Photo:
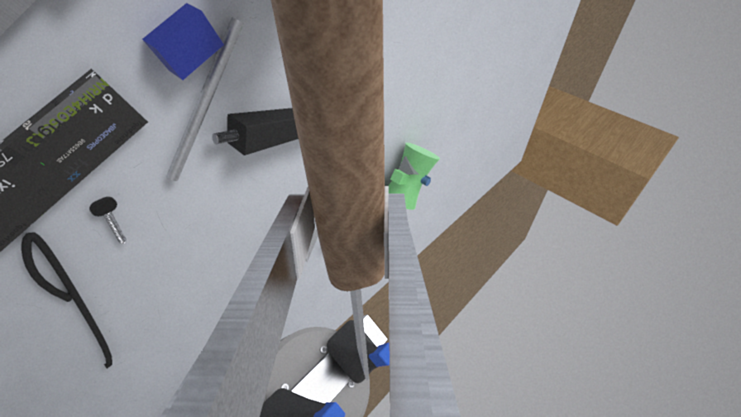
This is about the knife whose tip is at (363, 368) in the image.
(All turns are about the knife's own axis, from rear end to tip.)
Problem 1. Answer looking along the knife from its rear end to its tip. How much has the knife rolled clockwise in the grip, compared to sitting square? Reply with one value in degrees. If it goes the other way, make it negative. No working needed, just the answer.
-17
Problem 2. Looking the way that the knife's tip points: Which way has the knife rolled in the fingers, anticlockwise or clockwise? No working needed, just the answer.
anticlockwise
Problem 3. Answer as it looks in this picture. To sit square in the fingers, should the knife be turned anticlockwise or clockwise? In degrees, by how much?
clockwise, 17 degrees
